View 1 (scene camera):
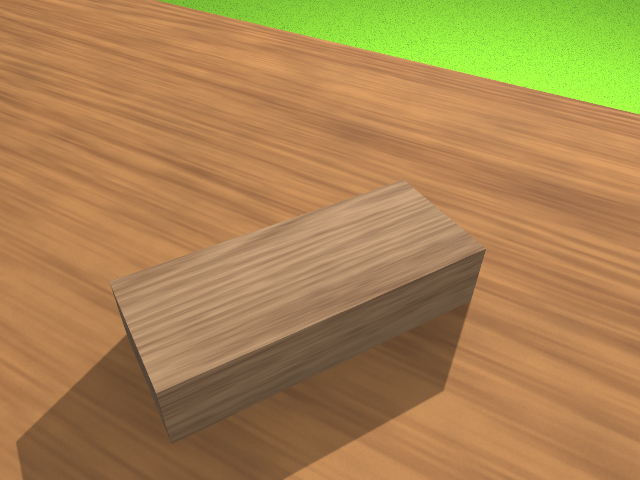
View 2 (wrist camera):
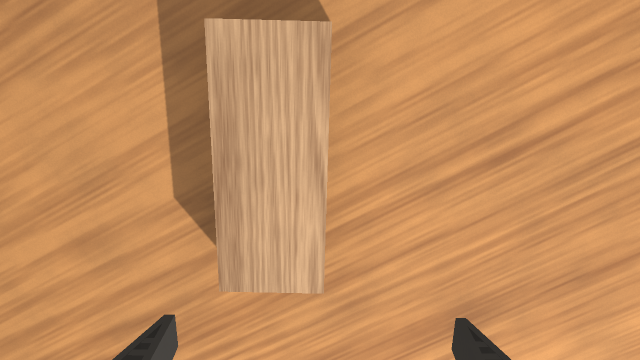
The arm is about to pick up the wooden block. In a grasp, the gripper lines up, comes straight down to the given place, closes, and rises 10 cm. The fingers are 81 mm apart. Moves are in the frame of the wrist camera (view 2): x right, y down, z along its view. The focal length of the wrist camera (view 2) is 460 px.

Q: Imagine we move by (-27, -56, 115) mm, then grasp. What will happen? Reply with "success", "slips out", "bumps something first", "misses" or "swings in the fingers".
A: success
